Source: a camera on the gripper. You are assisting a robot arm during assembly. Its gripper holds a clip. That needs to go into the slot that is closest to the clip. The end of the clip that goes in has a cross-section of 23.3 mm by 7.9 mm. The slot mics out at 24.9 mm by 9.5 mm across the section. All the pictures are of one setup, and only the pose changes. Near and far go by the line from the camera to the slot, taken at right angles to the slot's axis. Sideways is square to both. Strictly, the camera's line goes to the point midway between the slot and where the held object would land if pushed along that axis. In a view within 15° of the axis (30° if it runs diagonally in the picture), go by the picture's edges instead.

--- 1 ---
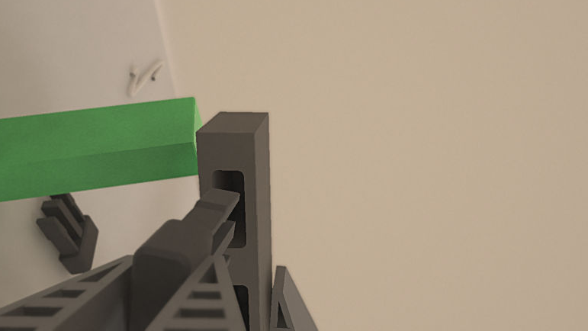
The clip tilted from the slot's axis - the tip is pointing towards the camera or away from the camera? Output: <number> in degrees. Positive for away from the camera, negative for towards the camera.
0

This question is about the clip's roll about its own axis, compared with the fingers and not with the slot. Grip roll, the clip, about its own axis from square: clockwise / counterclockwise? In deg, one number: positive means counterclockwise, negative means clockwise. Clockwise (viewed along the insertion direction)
-10

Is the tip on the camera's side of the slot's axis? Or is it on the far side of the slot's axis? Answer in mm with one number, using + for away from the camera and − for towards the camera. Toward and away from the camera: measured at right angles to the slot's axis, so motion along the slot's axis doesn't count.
-0.1
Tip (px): [220, 226]
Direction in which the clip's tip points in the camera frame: [0.05, -0.22, 0.97]

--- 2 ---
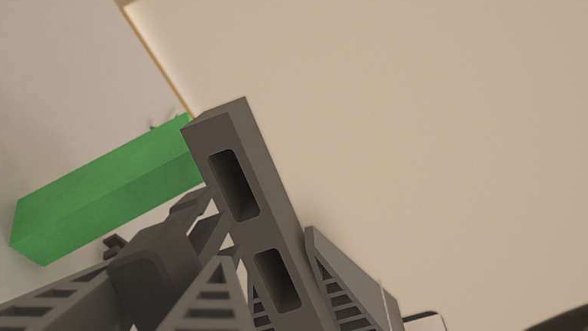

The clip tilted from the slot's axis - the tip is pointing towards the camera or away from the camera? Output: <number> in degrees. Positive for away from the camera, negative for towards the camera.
0

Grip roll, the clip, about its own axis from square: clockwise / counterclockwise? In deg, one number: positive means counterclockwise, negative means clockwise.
21

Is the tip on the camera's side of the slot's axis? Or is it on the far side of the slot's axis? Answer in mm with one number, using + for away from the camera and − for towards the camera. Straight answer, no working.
0.2
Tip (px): [215, 222]
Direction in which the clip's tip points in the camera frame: [0.00, -0.26, 0.97]

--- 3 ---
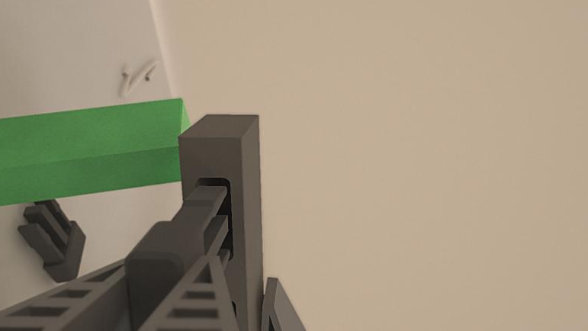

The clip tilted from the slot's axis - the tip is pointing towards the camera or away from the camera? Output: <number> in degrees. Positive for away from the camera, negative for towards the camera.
0

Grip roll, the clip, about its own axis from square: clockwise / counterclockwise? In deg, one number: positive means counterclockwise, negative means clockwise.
0

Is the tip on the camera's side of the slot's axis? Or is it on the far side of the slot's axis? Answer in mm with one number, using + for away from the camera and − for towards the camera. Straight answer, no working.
0.0
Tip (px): [213, 222]
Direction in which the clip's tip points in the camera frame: [-0.01, -0.26, 0.97]
